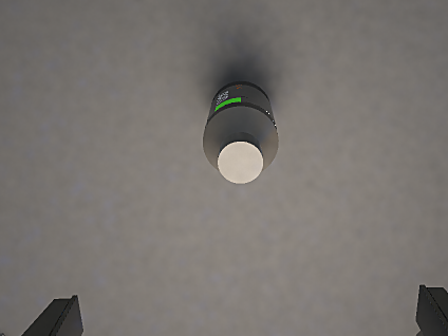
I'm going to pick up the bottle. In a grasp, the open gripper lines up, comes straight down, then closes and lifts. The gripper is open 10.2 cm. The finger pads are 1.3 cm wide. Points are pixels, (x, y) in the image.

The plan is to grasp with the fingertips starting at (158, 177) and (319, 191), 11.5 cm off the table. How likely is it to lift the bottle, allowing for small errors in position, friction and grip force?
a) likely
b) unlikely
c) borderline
b
